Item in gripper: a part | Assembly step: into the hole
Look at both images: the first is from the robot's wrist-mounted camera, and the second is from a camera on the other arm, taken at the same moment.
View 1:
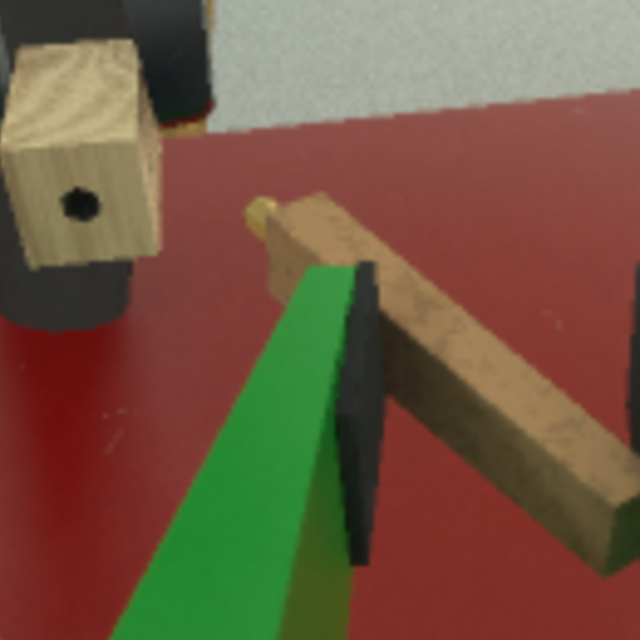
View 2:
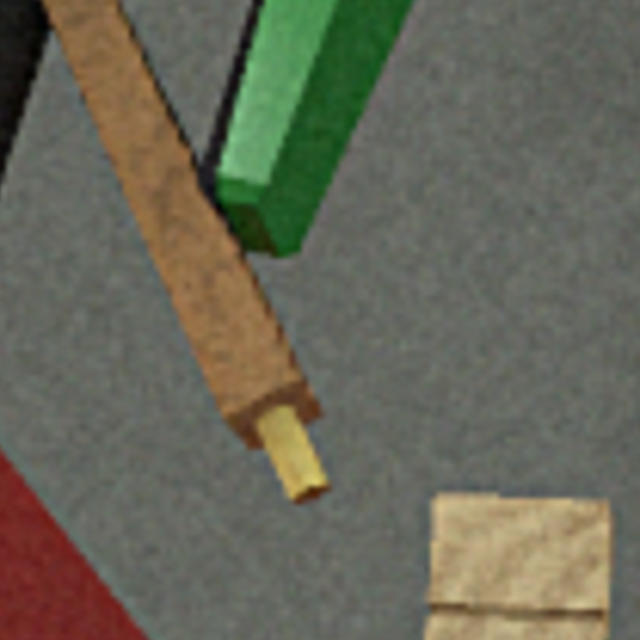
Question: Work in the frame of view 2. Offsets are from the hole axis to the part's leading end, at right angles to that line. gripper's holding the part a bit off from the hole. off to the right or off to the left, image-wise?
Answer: to the left

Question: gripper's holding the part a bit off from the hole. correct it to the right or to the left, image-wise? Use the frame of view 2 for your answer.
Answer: to the right

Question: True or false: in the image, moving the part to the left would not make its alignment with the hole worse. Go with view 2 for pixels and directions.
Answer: False

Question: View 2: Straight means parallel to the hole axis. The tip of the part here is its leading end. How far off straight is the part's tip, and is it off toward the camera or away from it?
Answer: 6°, toward the camera

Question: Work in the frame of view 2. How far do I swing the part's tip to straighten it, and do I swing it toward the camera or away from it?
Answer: 6°, away from the camera

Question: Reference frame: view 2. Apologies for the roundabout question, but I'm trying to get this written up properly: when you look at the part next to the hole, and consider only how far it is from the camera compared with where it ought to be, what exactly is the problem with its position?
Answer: It's too far from the camera

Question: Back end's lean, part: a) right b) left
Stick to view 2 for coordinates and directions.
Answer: b
